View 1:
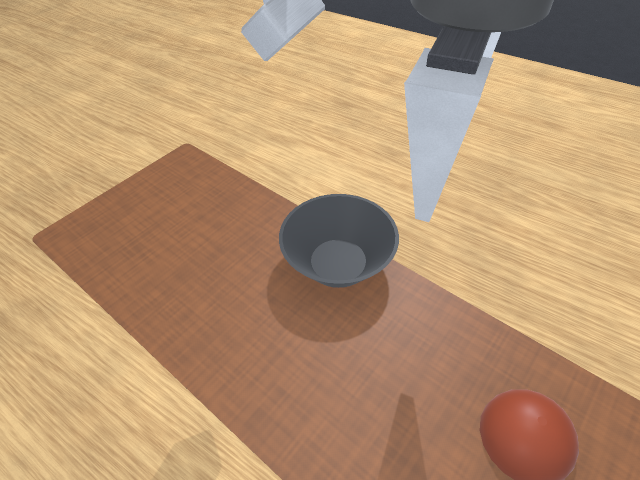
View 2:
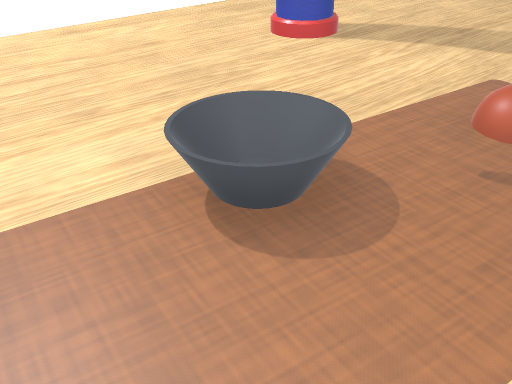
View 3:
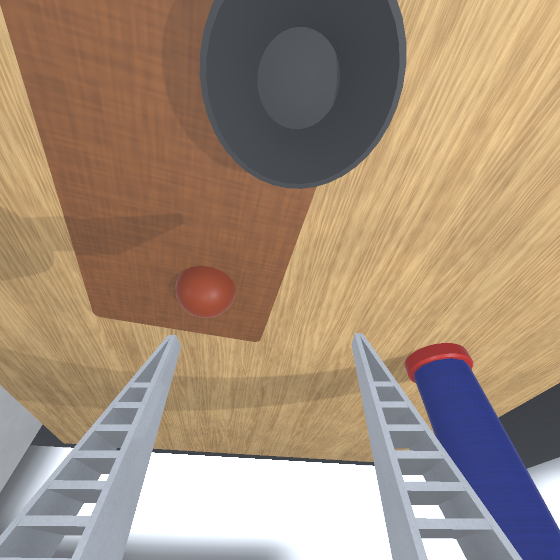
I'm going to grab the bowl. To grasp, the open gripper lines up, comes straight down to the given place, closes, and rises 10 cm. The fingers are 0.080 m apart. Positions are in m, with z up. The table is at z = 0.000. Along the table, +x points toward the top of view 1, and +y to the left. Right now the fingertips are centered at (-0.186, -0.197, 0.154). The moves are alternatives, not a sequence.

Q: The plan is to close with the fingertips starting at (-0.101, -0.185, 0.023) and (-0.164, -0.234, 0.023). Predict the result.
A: The fingers miss it, and close on air.

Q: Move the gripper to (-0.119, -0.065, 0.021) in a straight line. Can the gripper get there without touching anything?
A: No

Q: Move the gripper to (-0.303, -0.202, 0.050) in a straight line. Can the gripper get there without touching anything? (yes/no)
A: yes
